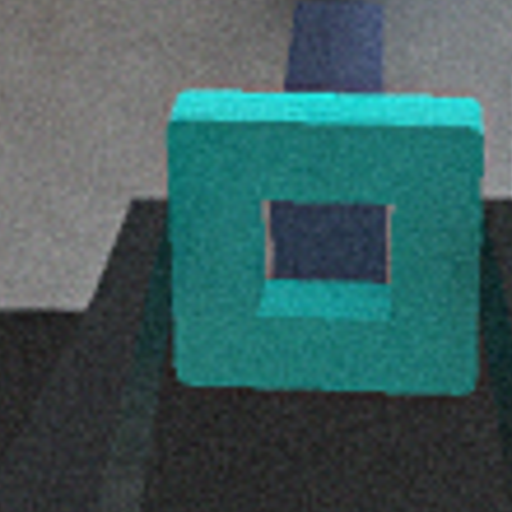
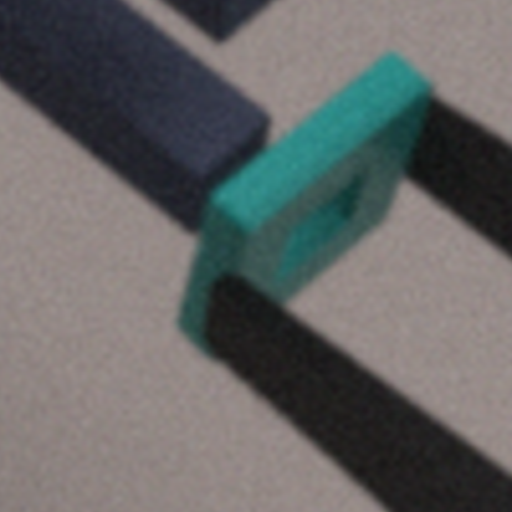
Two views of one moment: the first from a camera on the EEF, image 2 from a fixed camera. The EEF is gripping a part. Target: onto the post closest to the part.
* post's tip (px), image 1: x=328, y=233
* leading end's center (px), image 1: x=328, y=226
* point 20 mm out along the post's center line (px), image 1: x=319, y=386
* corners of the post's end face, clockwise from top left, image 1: x=270, y=180, x=386, y=181, x=385, y=285, x=271, y=284
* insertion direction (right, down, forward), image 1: [0.03, -0.27, 0.96]
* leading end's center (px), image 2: x=281, y=189
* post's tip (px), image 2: x=232, y=176
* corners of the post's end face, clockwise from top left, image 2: x=200, y=177, x=272, y=115, x=262, y=176, x=191, y=237
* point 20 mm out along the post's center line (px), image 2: x=421, y=328
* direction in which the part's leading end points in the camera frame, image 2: [-0.69, -0.66, 0.29]
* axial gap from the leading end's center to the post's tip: 5 mm
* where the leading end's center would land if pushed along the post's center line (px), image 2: x=236, y=154
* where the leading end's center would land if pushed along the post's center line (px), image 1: x=330, y=195
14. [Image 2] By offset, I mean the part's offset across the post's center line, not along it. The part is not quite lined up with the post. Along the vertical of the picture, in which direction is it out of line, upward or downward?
Upward
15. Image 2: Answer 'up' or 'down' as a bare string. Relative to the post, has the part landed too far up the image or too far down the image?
up
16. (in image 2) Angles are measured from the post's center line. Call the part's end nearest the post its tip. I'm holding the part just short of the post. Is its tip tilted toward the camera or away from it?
Toward the camera.
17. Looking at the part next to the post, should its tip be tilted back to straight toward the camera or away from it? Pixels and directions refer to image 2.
Its tip should be tilted back away from the camera.
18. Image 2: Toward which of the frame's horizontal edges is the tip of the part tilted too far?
Toward the top edge
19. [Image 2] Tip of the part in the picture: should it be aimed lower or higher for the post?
lower
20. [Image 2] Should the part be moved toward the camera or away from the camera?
away from the camera
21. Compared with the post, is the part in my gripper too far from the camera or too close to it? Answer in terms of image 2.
It's too close to the camera.
